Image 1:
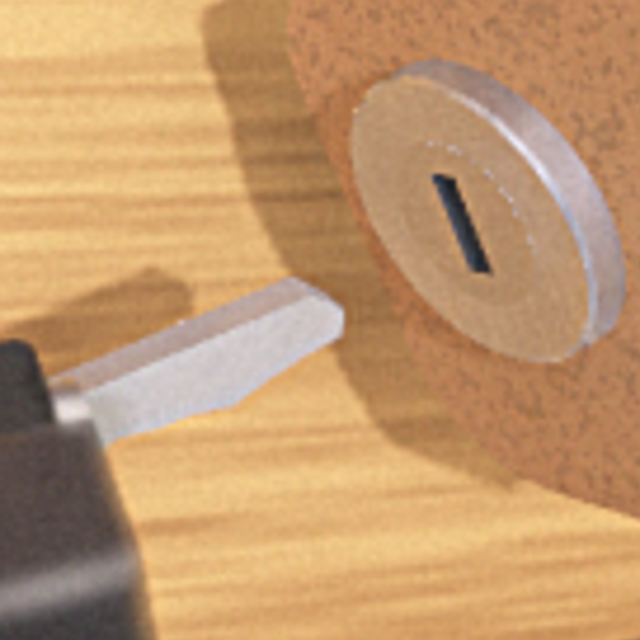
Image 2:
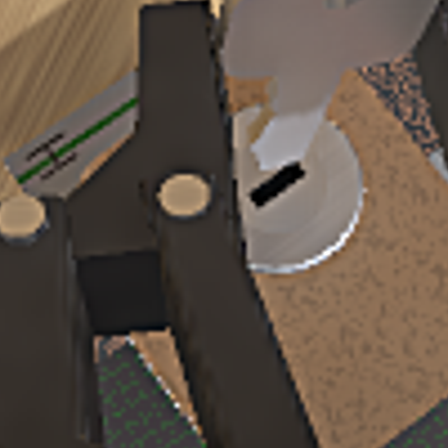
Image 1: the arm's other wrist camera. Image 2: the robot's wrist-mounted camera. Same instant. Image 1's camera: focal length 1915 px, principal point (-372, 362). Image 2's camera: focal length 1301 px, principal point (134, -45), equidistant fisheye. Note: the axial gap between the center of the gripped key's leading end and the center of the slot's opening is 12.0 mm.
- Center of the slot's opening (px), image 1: (462, 224)
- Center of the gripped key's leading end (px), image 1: (332, 313)
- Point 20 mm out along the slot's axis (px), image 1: (252, 355)
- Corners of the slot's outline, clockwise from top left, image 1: (430, 173), (454, 175), (494, 274), (470, 270)
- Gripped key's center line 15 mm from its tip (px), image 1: (162, 386)
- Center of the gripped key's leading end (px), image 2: (267, 160)
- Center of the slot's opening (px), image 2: (277, 184)
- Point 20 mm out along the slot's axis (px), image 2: (283, 147)
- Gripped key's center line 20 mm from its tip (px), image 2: (290, 102)
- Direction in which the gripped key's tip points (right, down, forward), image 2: [-0.05, 0.49, 0.87]
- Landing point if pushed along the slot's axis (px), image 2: (264, 181)
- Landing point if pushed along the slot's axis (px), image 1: (456, 235)
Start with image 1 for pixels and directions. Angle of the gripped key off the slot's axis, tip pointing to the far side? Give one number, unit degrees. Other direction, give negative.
3
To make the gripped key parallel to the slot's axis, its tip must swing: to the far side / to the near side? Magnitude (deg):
3° to the near side
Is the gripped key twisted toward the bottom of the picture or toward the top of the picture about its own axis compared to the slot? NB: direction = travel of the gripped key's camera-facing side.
Down
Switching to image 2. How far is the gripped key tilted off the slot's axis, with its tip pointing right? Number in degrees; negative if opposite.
-6
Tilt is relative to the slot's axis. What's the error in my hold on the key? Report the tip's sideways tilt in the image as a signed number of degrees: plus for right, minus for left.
-6°
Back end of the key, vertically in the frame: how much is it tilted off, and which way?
6°, up
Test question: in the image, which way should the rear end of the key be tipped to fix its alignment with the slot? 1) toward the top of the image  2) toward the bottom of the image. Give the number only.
2
